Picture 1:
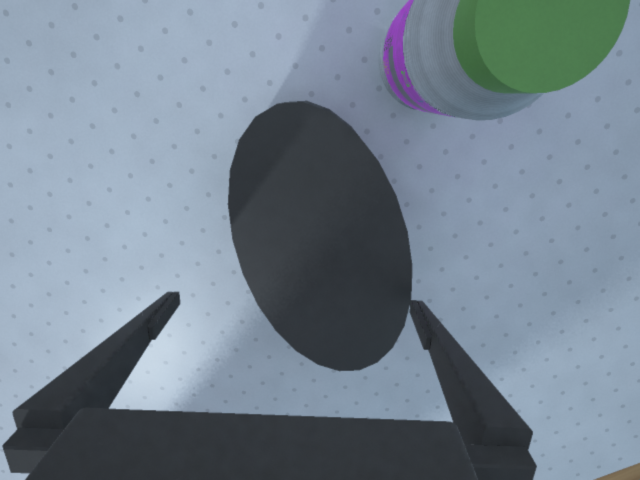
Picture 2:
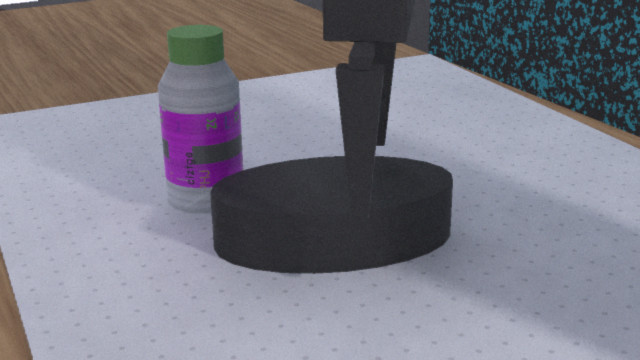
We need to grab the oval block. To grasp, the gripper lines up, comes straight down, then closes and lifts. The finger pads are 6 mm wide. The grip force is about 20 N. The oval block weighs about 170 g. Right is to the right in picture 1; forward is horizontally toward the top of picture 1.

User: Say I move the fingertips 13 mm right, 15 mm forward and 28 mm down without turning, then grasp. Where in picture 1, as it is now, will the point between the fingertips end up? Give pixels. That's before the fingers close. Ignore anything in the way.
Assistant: (327, 242)

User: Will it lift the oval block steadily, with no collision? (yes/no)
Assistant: yes

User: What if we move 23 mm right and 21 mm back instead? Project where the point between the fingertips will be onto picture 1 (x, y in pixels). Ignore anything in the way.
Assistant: (350, 346)
